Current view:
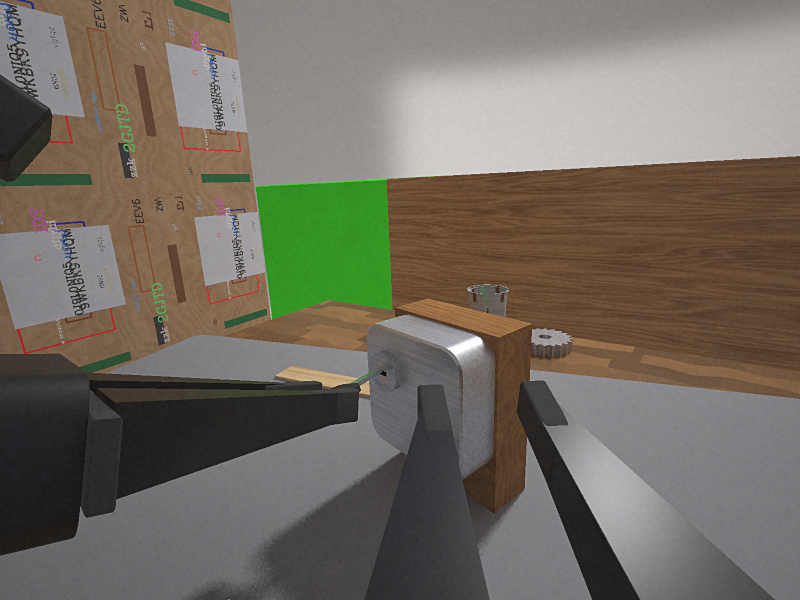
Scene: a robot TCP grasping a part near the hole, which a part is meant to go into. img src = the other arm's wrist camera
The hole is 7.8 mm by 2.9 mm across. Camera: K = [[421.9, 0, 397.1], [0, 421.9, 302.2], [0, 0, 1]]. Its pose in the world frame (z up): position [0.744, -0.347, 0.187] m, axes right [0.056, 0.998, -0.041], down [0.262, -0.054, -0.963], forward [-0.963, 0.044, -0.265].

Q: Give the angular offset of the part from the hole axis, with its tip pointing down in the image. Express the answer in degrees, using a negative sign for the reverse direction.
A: -8
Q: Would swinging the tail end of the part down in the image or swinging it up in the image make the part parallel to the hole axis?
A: Up
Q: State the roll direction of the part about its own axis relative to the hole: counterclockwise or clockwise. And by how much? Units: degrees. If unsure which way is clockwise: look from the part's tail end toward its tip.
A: Hard to tell from this view: probably between 14° counterclockwise and 46° counterclockwise. I'd look again from closer, or from another side.
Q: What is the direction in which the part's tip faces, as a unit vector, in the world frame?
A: [-0.74, 0.67, 0.05]
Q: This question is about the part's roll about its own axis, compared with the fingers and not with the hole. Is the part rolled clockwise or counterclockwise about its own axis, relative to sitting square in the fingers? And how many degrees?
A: Unclear from this view: somewhere between 3° clockwise and 29° counterclockwise. I'd look again from closer, or from another side.
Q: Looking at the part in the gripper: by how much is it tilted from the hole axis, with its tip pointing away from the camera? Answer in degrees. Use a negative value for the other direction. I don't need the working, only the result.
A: 8
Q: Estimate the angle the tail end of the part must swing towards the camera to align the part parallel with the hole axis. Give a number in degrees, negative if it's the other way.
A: -8
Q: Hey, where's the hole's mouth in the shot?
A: (382, 372)
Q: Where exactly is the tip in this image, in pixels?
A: (380, 368)
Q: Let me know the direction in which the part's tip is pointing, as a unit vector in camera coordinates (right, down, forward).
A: [0.63, -0.28, 0.73]
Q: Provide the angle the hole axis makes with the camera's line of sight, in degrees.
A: 57°
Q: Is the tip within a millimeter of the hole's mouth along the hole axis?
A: Yes
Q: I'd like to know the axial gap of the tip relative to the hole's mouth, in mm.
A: 0.9 mm
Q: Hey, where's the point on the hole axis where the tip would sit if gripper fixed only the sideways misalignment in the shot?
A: (380, 373)
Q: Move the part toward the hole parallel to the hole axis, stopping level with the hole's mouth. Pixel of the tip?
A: (381, 368)
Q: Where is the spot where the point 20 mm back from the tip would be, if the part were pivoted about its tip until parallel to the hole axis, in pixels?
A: (350, 380)
